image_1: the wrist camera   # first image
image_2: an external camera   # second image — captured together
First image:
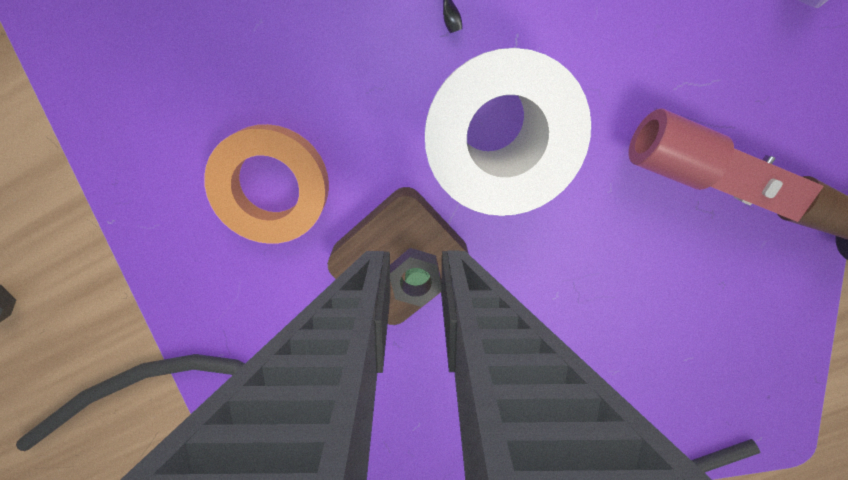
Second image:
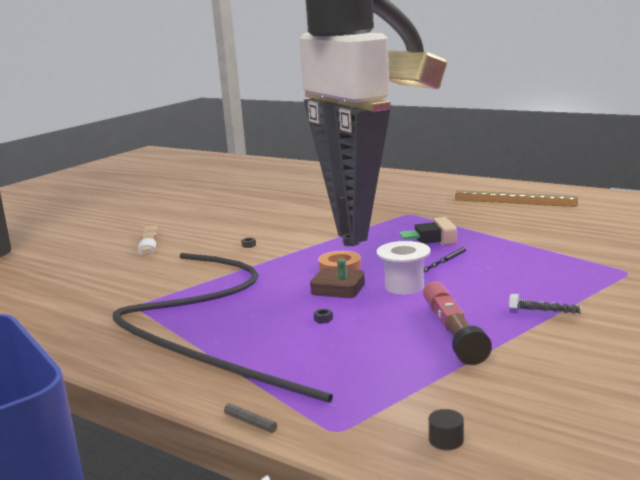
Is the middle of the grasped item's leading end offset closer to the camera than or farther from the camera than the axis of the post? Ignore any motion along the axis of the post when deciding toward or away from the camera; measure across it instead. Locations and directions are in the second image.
farther

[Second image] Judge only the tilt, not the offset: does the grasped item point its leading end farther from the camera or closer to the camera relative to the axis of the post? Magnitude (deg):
closer, 1 degree
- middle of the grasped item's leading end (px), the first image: (415, 271)
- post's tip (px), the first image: (417, 283)
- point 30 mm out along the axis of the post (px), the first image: (418, 340)
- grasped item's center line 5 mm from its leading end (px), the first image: (415, 279)
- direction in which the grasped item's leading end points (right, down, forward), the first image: [-0.02, -0.36, 0.93]
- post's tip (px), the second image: (341, 260)
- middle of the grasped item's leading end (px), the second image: (350, 244)
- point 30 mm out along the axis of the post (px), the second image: (339, 225)
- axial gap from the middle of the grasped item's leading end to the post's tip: 11.5 mm
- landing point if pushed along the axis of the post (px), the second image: (351, 257)
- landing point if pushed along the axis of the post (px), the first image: (415, 254)

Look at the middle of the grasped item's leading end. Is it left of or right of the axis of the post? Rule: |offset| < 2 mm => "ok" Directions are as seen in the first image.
ok
